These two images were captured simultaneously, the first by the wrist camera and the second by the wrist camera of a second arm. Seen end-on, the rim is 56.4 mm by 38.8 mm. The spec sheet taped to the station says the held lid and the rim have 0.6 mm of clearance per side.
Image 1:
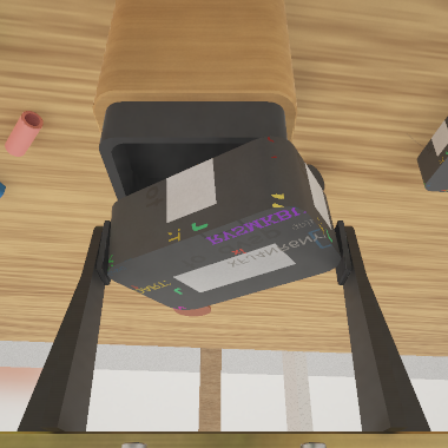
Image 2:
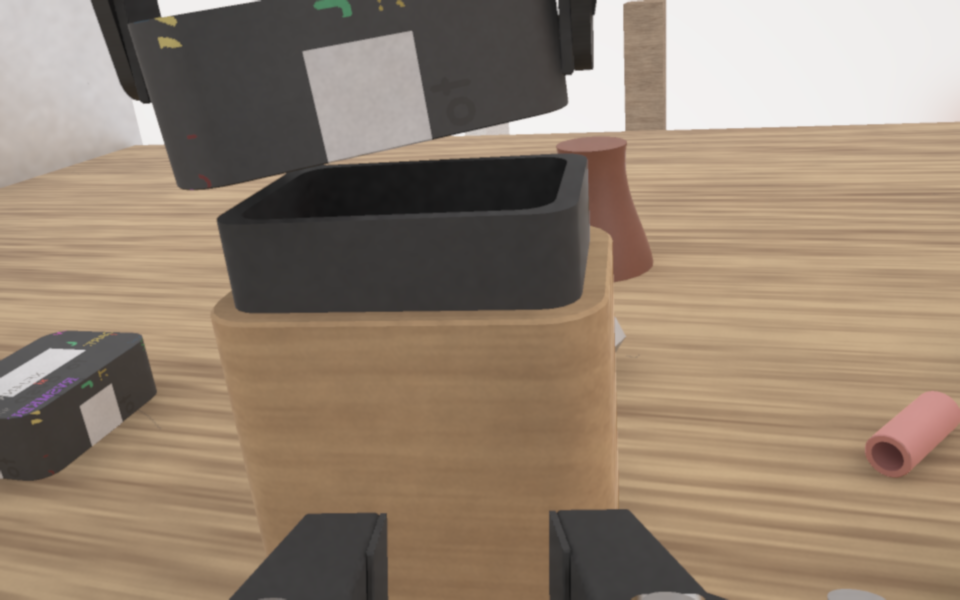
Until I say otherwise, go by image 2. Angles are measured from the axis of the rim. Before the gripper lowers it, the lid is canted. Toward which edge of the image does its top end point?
Left
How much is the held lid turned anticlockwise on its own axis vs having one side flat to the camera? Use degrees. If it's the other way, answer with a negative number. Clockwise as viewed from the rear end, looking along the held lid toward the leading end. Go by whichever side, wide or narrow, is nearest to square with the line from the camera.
10
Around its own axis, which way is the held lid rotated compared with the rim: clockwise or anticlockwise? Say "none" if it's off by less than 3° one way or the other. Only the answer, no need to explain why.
Anticlockwise
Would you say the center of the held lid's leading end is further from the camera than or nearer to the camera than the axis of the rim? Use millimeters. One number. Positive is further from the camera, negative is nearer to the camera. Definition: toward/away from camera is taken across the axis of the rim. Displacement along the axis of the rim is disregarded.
4.9
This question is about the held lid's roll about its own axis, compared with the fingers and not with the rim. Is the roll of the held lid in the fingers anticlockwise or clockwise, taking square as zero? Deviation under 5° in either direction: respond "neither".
Anticlockwise
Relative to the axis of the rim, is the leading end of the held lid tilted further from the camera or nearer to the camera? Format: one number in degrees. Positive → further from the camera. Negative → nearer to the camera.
-1
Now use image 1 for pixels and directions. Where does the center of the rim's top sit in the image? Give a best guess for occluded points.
(196, 179)
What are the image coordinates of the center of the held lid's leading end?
(220, 206)
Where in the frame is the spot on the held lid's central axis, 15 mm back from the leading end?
(224, 247)
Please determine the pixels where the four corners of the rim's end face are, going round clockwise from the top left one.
(94, 137), (291, 137), (276, 212), (122, 212)
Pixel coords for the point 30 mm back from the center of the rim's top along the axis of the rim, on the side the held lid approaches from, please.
(193, 261)
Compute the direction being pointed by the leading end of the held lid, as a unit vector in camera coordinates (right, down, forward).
[-0.08, -0.86, 0.50]
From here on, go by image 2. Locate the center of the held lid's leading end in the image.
(365, 132)
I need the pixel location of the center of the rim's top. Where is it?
(413, 185)
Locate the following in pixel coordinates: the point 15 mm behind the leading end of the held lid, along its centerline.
(345, 39)
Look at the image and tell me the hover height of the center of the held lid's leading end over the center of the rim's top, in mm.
8.8
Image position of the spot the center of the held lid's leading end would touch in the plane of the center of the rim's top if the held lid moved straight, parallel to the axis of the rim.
(372, 183)
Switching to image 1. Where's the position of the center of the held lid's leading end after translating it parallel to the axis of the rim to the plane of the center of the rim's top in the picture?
(220, 184)
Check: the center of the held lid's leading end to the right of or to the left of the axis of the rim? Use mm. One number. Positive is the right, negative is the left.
8.1
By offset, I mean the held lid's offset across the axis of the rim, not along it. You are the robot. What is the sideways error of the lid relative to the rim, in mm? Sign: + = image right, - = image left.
+8.1 mm
